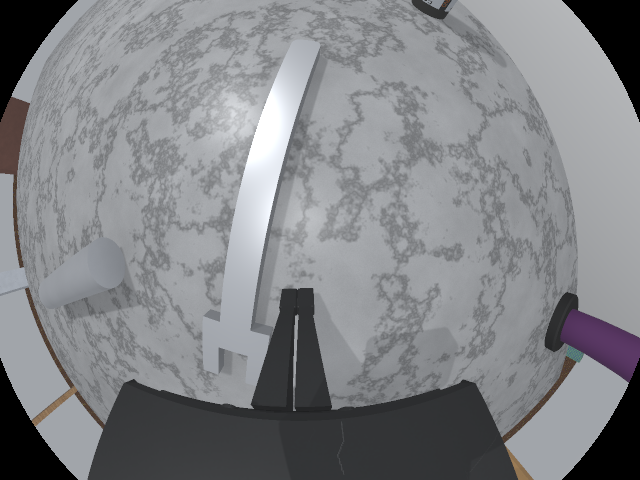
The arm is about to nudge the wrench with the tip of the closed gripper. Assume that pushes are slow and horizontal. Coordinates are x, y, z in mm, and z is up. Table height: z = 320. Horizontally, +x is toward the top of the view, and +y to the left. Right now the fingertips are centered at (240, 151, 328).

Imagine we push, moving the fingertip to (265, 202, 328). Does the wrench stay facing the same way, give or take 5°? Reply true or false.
false

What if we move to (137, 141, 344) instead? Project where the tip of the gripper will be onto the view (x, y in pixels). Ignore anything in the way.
(316, 423)

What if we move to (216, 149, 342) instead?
(300, 340)
